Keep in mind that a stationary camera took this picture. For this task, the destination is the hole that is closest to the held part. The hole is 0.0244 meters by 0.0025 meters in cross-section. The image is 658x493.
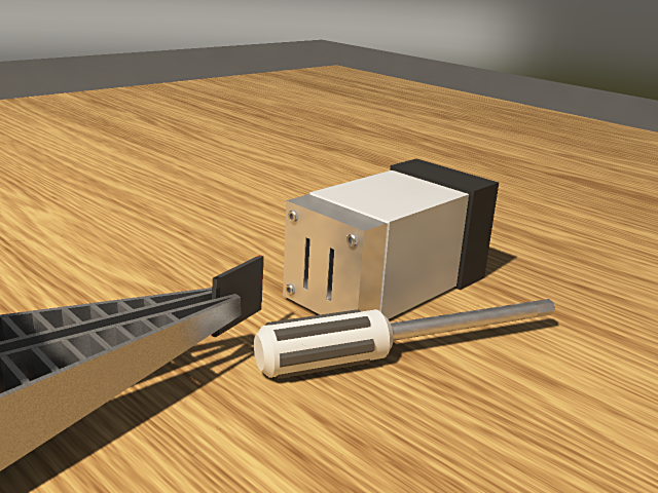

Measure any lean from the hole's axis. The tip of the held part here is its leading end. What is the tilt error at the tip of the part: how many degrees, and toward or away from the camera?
15° away from the camera

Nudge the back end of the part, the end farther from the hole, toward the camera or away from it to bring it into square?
Away from it

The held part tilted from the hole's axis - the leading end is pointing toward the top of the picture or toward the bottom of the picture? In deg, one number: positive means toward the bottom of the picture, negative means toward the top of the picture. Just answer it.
-5

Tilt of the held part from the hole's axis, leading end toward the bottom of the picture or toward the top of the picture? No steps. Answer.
up

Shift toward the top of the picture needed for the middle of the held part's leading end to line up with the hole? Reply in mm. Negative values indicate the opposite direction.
0.7
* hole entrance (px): (306, 264)
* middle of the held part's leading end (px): (260, 282)
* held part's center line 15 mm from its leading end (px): (239, 294)
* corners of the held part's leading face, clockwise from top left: (259, 254), (264, 255), (261, 309), (257, 308)
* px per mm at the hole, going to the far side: 1.5
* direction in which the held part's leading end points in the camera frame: [0.48, -0.26, 0.84]
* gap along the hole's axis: 27.5 mm
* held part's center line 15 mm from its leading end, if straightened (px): (232, 292)
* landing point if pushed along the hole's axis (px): (308, 265)
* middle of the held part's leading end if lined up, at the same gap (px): (258, 281)
